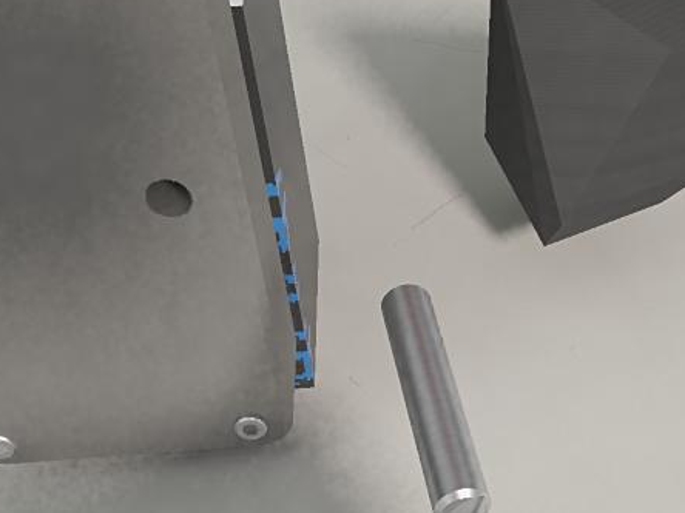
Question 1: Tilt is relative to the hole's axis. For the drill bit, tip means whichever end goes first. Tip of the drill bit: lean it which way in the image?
Right
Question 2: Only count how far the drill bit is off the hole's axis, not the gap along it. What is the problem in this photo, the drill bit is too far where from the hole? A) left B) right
B
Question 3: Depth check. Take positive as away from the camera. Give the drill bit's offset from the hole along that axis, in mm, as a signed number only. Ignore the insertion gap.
-13.2
